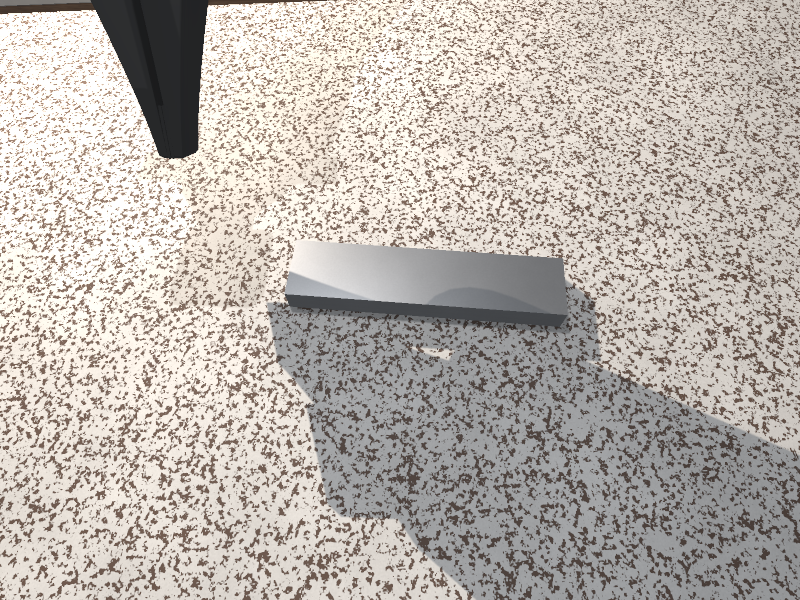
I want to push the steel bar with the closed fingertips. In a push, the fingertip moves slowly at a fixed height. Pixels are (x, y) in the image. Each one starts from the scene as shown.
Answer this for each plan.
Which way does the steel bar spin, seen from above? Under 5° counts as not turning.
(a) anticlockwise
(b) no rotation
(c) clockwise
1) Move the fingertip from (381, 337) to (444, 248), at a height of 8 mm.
c
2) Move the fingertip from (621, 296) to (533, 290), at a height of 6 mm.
b
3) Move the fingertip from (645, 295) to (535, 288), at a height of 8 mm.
b
